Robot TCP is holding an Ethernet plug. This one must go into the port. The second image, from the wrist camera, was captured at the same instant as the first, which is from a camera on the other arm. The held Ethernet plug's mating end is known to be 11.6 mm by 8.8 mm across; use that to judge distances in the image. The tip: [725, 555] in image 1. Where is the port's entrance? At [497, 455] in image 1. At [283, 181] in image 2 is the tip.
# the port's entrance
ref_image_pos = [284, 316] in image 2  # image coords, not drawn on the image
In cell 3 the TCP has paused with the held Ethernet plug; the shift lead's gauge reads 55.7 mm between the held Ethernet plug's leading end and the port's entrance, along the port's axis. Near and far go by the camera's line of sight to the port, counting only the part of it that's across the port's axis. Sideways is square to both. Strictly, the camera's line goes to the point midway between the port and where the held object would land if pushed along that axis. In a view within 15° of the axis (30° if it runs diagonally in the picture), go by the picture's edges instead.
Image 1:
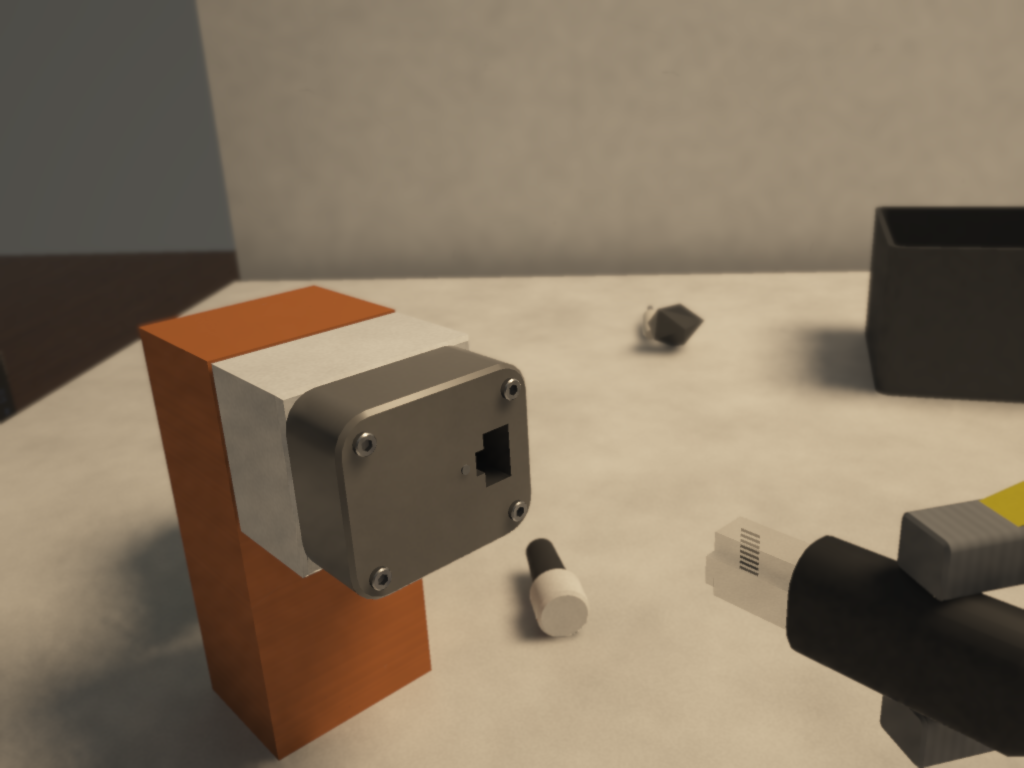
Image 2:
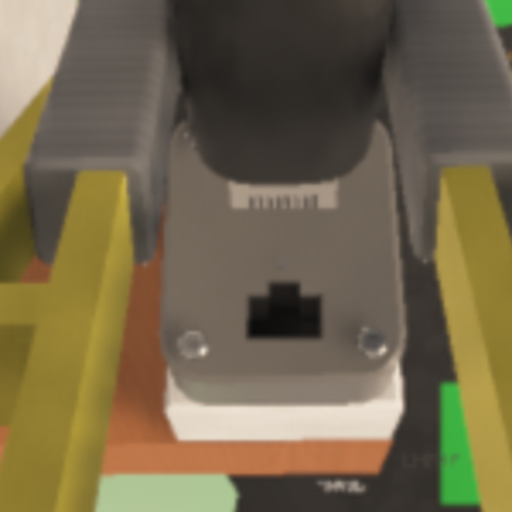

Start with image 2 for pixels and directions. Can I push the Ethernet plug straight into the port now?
Yes. It's lined up and straight, so push it straight in.
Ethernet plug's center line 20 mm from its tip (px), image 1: [841, 605]
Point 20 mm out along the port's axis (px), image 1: [567, 486]
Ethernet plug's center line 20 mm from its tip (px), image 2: [281, 103]
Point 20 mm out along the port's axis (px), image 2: [283, 277]
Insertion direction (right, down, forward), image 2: [0.02, 0.54, 0.84]
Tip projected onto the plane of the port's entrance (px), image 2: [285, 316]
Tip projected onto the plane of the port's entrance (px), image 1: [497, 455]
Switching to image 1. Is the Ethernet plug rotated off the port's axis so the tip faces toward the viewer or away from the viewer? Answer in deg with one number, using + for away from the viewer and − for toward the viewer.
0
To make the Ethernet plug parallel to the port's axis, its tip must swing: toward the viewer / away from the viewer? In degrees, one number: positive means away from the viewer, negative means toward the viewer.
0
